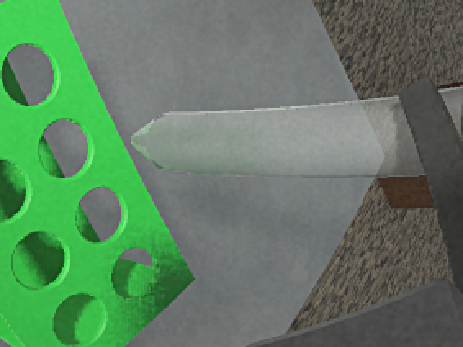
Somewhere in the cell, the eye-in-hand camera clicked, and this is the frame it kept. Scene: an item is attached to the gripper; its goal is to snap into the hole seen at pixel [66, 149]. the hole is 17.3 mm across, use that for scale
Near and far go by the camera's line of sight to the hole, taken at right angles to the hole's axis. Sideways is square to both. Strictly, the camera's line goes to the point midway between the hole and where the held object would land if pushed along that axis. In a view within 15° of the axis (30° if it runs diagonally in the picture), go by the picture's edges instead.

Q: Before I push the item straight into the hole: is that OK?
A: No. Move the item 4.7 mm toward the bottom of the picture and 9.8 mm to the near side. Then guide it straight in.
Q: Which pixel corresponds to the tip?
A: [136, 140]
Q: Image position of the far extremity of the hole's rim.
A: [92, 152]
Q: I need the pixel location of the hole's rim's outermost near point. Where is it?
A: [40, 146]
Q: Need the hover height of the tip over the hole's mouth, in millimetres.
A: 18.0
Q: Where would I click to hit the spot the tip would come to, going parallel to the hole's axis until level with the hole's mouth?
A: [96, 137]
